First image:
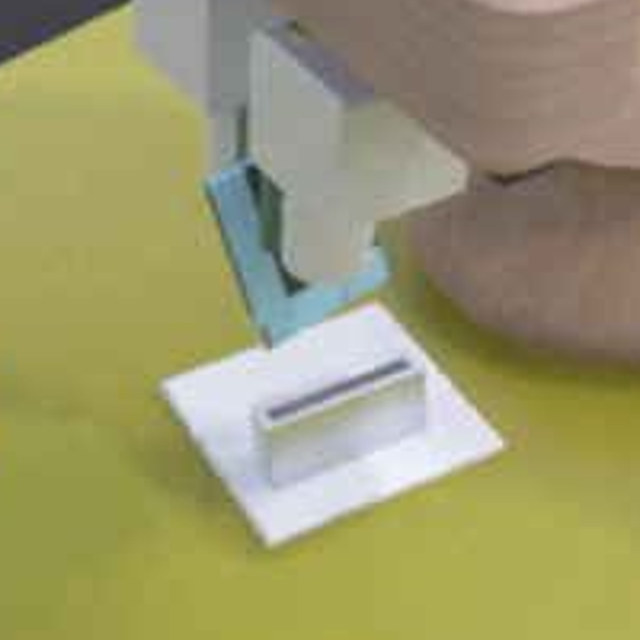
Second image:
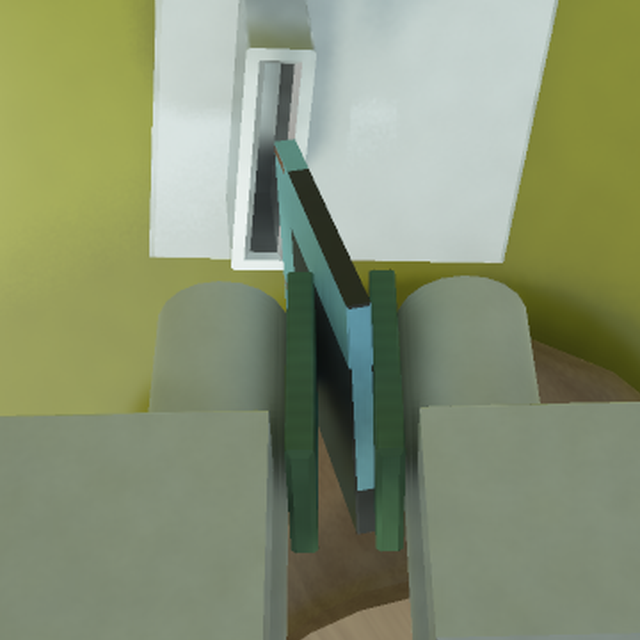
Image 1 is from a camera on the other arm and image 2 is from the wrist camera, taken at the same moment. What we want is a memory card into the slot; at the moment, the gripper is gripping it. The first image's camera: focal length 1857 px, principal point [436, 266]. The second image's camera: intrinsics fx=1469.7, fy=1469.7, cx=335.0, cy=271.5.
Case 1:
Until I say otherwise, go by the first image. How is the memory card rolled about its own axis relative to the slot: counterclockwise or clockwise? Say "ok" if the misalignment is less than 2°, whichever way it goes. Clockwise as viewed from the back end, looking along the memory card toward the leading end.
counterclockwise

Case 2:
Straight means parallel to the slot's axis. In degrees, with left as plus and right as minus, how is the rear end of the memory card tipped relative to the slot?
+10°

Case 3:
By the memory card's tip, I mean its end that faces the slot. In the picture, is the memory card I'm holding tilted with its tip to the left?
No

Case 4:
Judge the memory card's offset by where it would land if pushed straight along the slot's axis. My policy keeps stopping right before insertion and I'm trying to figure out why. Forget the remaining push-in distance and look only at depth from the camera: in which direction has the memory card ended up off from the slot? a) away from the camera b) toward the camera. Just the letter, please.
a
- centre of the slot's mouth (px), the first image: [337, 386]
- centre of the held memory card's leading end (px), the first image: [326, 312]
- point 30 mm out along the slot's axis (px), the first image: [321, 240]
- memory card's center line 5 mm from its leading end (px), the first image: [318, 288]
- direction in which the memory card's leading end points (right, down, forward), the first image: [0.22, 0.79, 0.57]
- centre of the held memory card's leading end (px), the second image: [291, 244]
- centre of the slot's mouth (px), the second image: [271, 165]
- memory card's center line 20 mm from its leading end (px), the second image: [333, 349]
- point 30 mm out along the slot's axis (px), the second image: [293, 341]
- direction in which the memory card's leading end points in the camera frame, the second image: [-0.22, -0.49, 0.84]
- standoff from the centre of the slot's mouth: 15 mm
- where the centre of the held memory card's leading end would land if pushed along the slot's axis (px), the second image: [280, 164]
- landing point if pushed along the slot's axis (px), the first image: [333, 383]
